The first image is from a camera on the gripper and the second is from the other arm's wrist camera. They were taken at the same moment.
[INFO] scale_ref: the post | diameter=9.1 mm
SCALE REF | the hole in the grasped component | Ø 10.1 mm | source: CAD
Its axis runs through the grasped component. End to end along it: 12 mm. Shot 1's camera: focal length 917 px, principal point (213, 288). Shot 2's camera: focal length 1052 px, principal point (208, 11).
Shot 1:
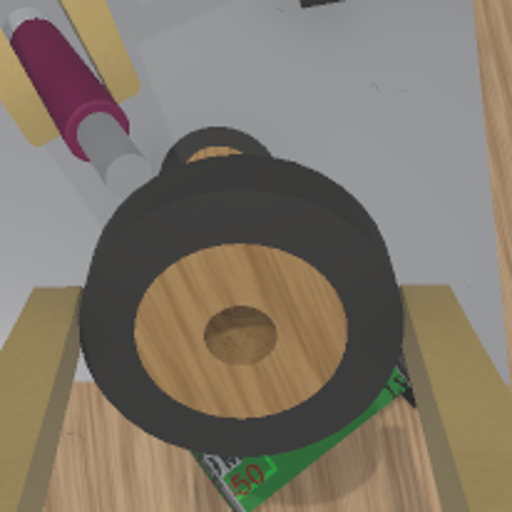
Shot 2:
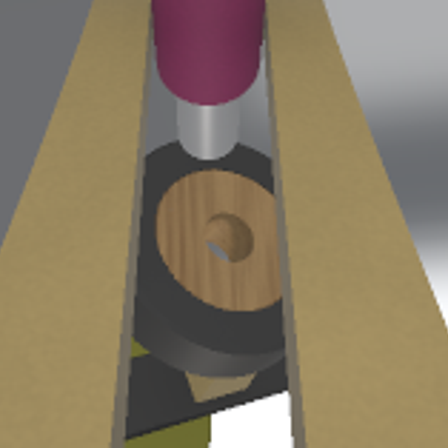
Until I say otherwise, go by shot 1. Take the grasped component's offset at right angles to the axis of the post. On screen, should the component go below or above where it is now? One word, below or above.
below
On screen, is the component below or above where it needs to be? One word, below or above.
above
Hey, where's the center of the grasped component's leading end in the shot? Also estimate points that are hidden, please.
(240, 290)
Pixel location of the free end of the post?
(128, 176)
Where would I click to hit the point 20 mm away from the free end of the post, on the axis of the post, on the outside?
(162, 224)
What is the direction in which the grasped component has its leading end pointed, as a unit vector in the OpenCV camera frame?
[0.02, -0.53, 0.85]
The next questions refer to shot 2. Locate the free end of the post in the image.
(208, 132)
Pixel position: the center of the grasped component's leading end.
(229, 237)
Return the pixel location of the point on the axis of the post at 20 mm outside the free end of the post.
(208, 183)
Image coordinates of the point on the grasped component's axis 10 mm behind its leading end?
(210, 261)
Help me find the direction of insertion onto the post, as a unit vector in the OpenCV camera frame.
[0.00, -0.53, -0.85]
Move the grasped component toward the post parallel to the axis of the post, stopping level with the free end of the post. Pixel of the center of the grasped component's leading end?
(234, 132)
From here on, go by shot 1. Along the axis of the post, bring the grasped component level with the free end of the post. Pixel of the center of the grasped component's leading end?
(147, 166)
